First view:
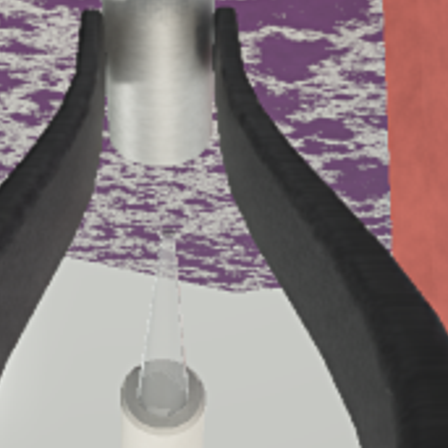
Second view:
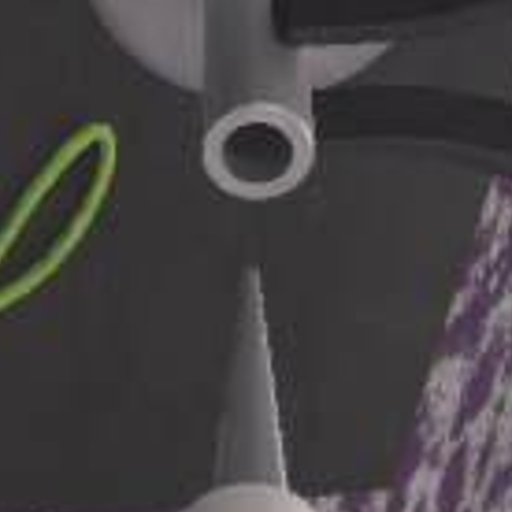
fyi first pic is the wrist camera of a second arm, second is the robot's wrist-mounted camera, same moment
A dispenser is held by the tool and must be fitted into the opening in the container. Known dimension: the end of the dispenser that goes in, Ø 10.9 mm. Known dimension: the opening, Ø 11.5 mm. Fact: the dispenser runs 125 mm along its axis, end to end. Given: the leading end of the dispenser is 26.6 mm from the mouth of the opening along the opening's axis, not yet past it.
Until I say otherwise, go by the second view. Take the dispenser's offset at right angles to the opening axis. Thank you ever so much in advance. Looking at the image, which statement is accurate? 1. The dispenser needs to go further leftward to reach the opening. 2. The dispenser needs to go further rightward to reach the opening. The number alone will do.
2
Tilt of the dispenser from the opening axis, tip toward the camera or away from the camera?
away
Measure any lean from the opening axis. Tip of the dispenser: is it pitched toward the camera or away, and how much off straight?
Away, 2°
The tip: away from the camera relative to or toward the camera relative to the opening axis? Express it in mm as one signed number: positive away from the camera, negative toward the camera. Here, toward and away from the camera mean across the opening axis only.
1.1
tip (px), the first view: (168, 232)
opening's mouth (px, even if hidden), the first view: (160, 131)
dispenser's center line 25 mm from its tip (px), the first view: (165, 318)
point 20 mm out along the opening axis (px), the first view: (161, 212)
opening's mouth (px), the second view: (257, 153)
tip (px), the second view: (250, 273)
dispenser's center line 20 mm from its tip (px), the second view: (250, 366)
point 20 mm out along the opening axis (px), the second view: (257, 238)
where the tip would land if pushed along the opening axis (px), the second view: (250, 159)
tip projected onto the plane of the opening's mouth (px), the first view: (166, 127)
